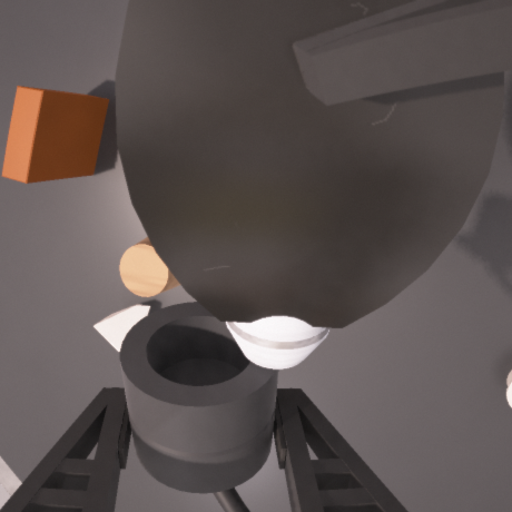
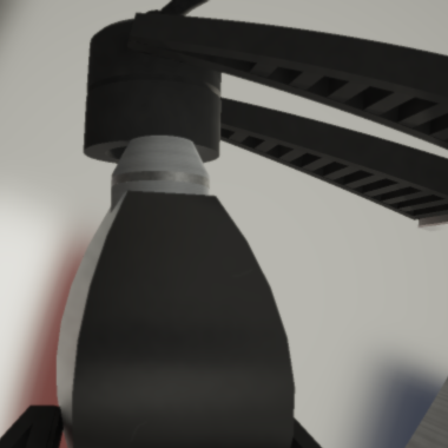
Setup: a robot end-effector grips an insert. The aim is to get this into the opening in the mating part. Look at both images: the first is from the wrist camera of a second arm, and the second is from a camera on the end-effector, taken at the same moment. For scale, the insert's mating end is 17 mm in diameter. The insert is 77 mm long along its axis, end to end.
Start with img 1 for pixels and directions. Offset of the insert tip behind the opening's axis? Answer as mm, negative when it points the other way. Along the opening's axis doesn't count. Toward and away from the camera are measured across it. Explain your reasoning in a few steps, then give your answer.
Img 1: tip at [274, 346], opening at [199, 348]
Img 2: tip at [161, 143], opening at [151, 154]
Let g be the gap along the axis, d the offset away from img 1's camera, and s the offset to the right in img 1
s ≈ 12.5 mm
In img 1 it looks -0.1 mm out along the axis: 0.76 g + 0.65 d - 0.06 s = -0.1
In img 2 it looks 1.7 mm across the axis (right is positive): -0.98 d + 0.18 s = 1.7
Solving: g = 0.4 mm, d = 0.6 mm
Answer: 0.6
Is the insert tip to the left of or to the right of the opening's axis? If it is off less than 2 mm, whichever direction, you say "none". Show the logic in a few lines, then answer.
Tip at [274, 346], opening at [199, 348]
Gap along the axis ≈ 0.3 mm
Pushed straight in, it lands at [274, 347]
Its miss has a component of 75.1 px to the right
Scale that way ≈ 6.02 px/mm
Offset = 75.1 / 6.02 = 12.5 mm
Answer: Right
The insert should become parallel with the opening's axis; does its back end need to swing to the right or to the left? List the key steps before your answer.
Tip at [274, 346]
50 mm back along its center line: [307, 34]
If it were straight, that would be at [295, 33]
The difference has a component of 12.4 px to the right
At about 7.98 px/mm, that's 12.4 / 7.98 = 1.6 mm
Its back end leans asin(1.6 / 50) = 2° that way, so its tip points to the left
Answer: Left
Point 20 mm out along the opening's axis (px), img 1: [196, 243]
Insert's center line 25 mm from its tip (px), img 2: [158, 286]
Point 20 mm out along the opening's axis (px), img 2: [148, 256]
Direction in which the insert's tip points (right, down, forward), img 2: [0.02, -1.00, -0.02]
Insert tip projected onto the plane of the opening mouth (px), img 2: [161, 141]
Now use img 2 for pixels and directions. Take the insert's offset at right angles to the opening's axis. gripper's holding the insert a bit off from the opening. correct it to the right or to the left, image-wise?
to the left
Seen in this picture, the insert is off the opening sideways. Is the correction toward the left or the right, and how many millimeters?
Toward the left, 1.8 mm
